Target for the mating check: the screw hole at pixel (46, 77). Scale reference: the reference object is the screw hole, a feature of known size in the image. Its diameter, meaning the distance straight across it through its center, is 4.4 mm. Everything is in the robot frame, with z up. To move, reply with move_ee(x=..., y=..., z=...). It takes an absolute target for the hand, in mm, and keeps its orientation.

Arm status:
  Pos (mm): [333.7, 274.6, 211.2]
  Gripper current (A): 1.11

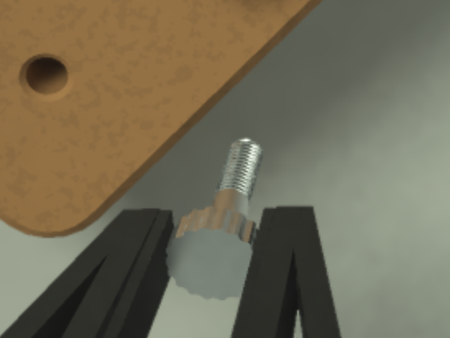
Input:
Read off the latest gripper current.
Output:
1.11 A
